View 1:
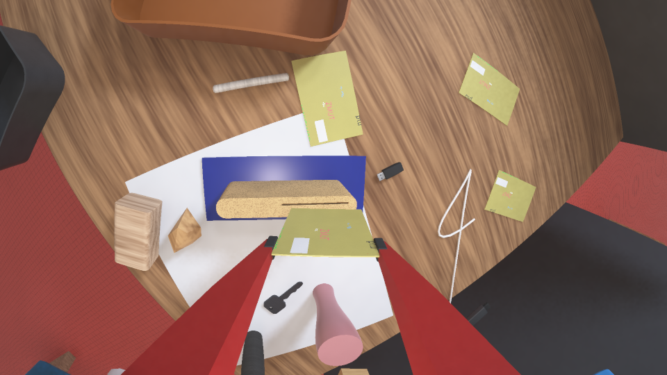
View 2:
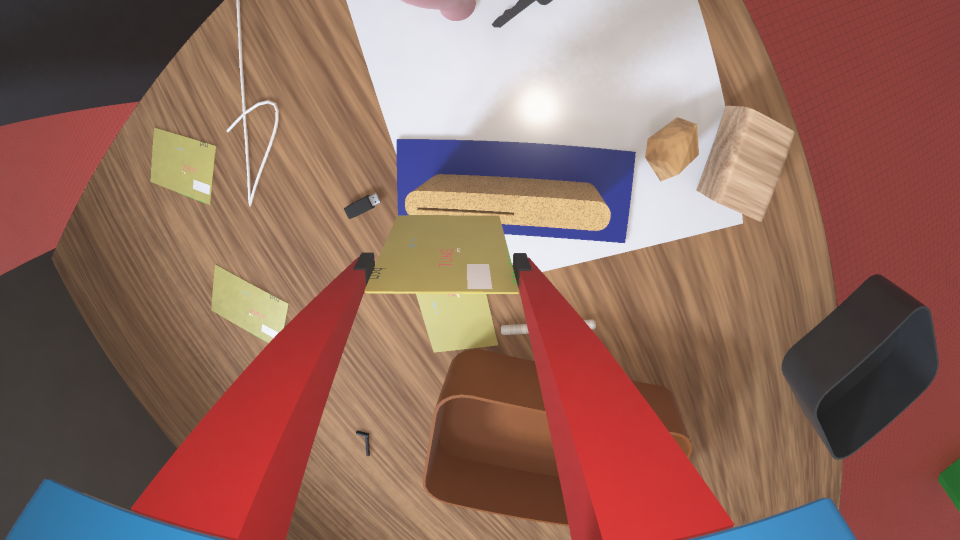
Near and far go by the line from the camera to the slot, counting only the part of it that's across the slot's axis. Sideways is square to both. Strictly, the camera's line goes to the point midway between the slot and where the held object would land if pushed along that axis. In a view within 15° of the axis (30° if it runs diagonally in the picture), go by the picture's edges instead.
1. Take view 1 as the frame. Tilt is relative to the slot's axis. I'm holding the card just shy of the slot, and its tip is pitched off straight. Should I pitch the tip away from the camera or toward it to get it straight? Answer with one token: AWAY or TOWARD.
TOWARD
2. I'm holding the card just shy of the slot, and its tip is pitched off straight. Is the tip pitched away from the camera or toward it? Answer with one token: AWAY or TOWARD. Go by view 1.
AWAY
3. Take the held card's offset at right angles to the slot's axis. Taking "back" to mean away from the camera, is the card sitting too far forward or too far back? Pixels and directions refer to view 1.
too far back
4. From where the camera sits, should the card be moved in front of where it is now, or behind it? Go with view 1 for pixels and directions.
in front
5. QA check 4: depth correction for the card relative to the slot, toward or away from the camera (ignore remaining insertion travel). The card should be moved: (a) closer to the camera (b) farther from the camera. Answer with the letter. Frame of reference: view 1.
a
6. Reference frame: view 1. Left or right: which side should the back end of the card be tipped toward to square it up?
Right
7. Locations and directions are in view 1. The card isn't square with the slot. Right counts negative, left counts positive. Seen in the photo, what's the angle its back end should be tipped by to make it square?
-8°
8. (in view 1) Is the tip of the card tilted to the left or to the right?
The tip is tilted to the right.
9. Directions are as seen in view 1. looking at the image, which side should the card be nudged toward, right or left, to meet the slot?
left
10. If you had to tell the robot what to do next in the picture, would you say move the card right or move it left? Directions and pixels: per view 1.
I'd say move it left.
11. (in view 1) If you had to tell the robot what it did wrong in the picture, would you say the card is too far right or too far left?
I'd say it's too far right.
